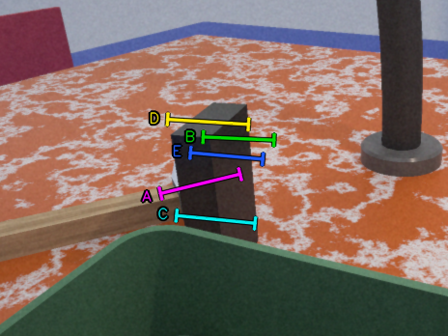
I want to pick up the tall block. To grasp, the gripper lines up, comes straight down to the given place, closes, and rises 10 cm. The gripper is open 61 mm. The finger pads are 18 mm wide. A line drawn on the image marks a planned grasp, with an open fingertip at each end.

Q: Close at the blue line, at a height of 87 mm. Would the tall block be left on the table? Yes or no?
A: No
